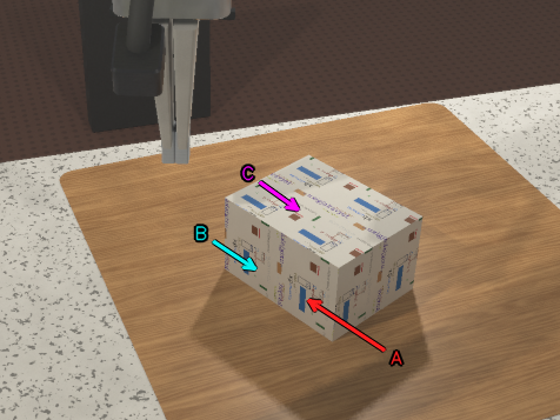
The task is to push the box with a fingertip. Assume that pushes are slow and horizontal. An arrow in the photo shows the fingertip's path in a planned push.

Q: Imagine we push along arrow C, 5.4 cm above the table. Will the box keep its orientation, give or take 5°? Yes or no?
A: Yes
